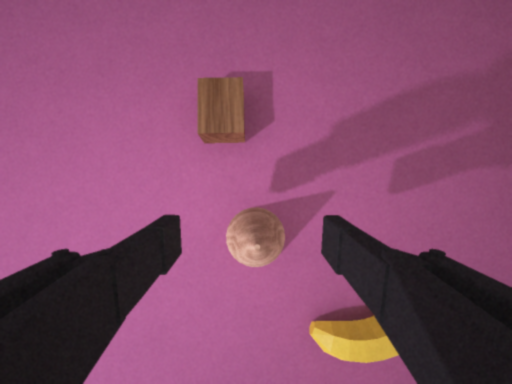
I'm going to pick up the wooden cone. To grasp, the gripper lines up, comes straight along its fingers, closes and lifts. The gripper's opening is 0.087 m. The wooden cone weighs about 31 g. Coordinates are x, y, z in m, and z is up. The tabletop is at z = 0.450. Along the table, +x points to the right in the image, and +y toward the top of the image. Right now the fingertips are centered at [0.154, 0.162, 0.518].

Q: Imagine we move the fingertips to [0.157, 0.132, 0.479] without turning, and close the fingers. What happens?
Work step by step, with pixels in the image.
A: Open fingertips: [199, 268] and [309, 268]
Their height above the table: 0.029 m
Way in: clear.
The fingers overlap it by 0.005 m from their tips.
They meet a corner or a slope.
That's too steep for friction to hold.
Answer: It slips out as the fingers close.

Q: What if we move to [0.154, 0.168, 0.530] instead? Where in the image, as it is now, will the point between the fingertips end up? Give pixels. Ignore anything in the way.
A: [250, 227]

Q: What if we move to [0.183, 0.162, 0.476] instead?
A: [286, 229]

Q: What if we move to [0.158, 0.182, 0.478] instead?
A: [256, 205]

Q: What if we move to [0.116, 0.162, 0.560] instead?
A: [158, 246]
